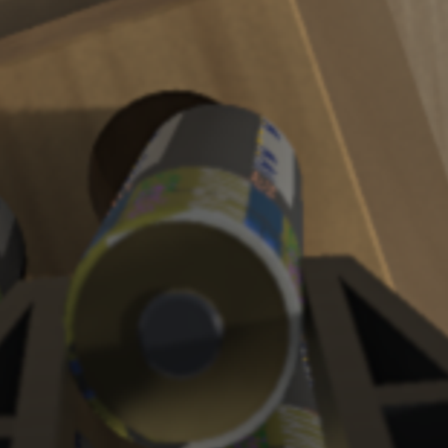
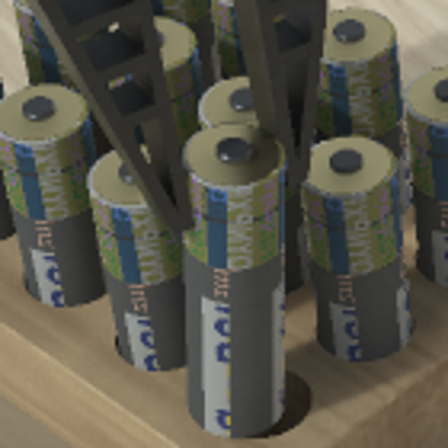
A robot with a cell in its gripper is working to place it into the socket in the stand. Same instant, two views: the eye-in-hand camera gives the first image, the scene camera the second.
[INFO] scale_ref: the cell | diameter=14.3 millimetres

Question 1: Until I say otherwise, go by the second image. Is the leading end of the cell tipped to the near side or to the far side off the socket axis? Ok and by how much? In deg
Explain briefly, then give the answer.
If it were straight, the cell would be seen about 45° from end-on
It's seen about 44° from end-on
Its back end leans 45 - 44 = 1° to the near side, so its leading end points to the far side
=> Far side, 1 degree

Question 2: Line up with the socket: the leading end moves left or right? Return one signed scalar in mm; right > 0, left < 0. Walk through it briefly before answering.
Leading end at (236, 405), socket at (261, 402)
Gap along the axis ≈ 0.8 mm
Pushed straight in, it lands at (236, 409)
Its miss has a component of 25.8 px left
Scale that way ≈ 6.69 px/mm
Offset = 25.8 / 6.69 = 3.9 mm
=> 3.9

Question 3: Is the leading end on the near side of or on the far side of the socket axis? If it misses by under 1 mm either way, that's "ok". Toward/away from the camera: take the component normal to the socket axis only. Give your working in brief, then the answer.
The second image: leading end at (236, 405), socket at (261, 402)
The first image: leading end at (220, 186), socket at (175, 177)
Let g be the gap along the axis, d the offset away from the second image's camera, and s the offset to the right in the second image
s ≈ -3.9 mm
In the second image it looks 0.1 mm out along the axis: 0.71 g + 0.7 d = 0.1
In the first image it looks 1.0 mm out along the axis: 0.22 g + 0.9 d - 0.37 s = 1.0
Solving: g = 0.8 mm, d = -0.7 mm
=> ok

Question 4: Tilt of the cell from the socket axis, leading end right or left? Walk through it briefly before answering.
Leading end at (236, 405)
50 mm back along its center line: (233, 154)
If it were straight, that would be at (196, 151)
The difference has a component of 36.8 px right
At about 7.29 px/mm, that's 36.8 / 7.29 = 5.0 mm
Its back end leans asin(5.0 / 50) = 6° that way, so its leading end points left
=> Left
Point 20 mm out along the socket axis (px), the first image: (179, 237)
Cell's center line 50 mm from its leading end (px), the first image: (181, 331)
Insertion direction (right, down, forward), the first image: [0.00, 0.00, 1.00]
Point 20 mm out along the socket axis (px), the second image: (247, 306)
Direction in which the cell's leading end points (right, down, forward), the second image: [-0.10, 0.69, 0.71]
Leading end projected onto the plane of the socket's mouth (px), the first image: (219, 184)

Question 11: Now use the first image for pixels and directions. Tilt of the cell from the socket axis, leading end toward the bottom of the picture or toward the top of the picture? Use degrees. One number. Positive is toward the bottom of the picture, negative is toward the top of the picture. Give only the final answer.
3

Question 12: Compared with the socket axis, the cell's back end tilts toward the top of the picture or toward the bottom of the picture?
Up

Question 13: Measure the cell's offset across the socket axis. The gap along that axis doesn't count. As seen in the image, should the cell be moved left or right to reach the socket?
Left

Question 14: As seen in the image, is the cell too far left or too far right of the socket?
Too far right
